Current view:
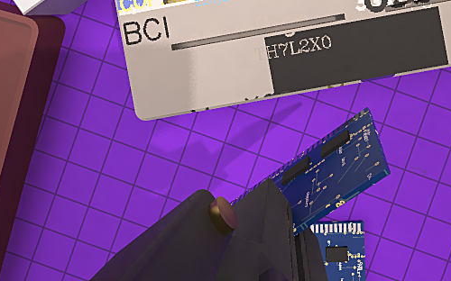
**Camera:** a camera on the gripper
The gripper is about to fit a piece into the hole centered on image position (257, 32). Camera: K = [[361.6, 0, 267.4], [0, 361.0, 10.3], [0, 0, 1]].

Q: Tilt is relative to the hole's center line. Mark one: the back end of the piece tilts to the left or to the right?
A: left
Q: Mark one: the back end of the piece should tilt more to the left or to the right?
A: right
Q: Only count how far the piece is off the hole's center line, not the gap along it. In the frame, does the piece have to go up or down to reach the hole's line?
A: It has to go up in the frame.
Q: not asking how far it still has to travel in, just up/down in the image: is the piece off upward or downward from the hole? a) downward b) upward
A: a
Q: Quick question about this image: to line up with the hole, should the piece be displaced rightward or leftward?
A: It should be displaced leftward.
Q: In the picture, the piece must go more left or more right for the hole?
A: More left
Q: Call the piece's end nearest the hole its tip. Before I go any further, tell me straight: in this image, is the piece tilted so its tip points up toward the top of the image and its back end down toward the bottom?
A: Yes
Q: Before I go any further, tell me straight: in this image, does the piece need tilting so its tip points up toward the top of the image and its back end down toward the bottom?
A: No
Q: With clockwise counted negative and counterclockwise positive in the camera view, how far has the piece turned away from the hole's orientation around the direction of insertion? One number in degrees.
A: +28°
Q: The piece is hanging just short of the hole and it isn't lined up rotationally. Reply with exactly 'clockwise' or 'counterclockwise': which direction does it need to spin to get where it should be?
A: clockwise
